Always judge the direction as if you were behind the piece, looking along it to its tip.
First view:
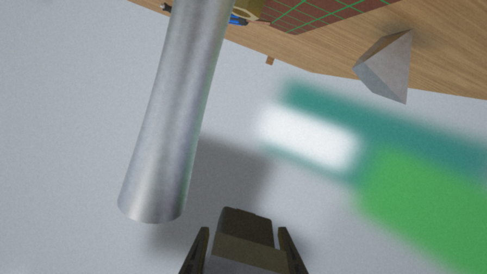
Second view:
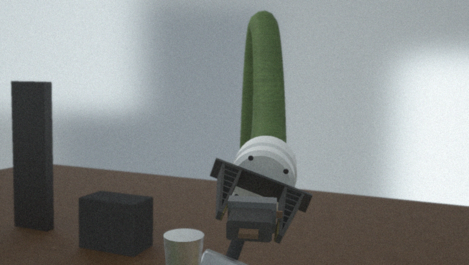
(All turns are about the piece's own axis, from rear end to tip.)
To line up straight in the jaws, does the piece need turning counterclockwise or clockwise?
Counterclockwise
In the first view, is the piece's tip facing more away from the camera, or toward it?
Away
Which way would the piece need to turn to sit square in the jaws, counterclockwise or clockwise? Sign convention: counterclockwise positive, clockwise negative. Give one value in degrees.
19
